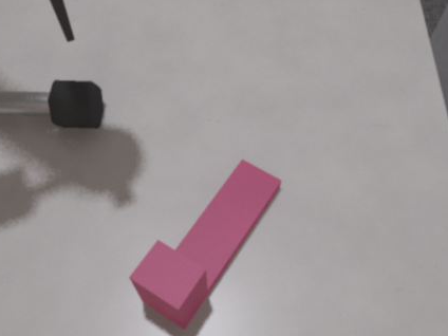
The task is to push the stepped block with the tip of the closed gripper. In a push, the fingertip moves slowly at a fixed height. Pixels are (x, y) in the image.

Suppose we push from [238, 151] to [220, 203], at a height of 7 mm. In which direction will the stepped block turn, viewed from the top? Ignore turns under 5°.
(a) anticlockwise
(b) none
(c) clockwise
c
